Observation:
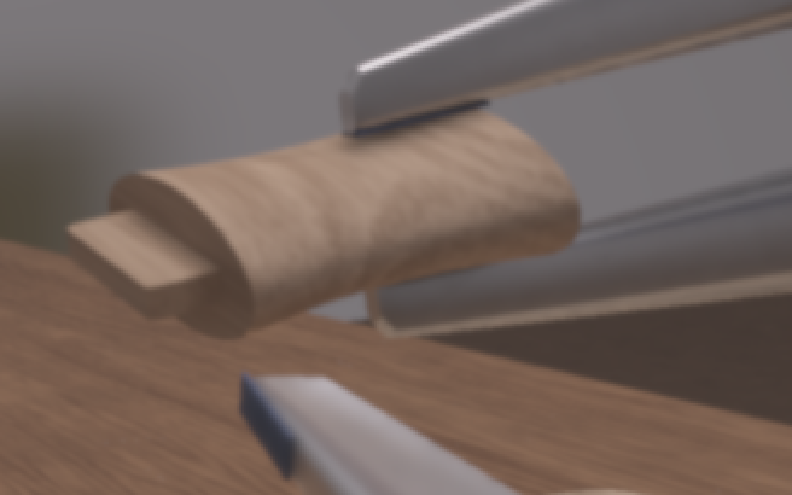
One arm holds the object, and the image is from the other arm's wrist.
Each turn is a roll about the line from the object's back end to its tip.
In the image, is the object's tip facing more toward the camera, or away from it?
Toward
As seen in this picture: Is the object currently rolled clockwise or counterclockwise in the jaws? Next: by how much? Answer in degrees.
Clockwise, 14 deg
